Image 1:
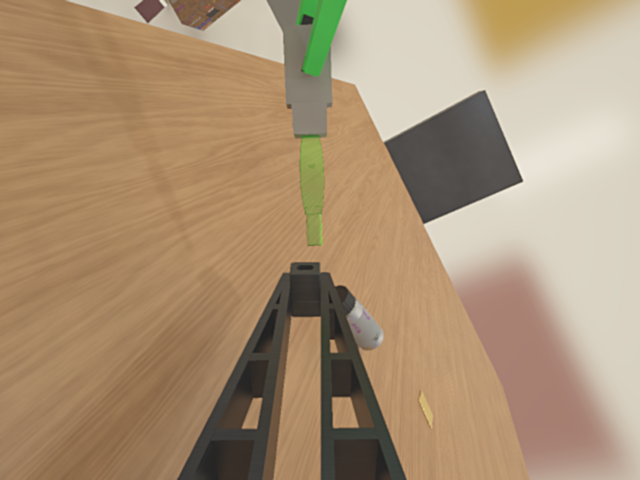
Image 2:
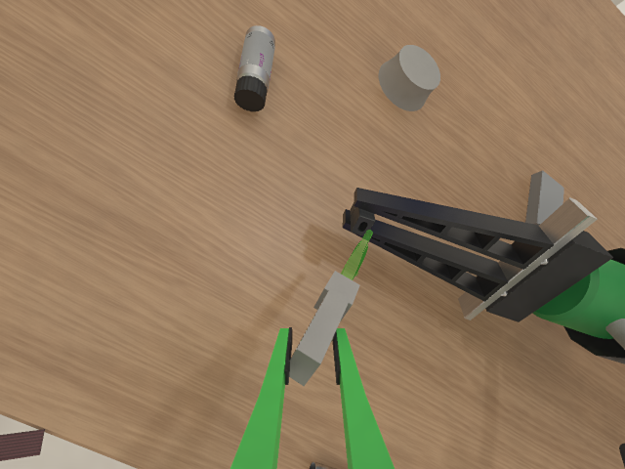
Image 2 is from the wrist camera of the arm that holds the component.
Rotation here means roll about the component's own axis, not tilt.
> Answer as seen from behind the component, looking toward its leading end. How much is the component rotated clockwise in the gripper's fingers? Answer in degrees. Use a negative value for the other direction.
+19.3
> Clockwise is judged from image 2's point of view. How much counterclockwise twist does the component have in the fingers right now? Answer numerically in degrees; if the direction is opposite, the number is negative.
-19.3
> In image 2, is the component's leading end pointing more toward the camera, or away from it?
Away
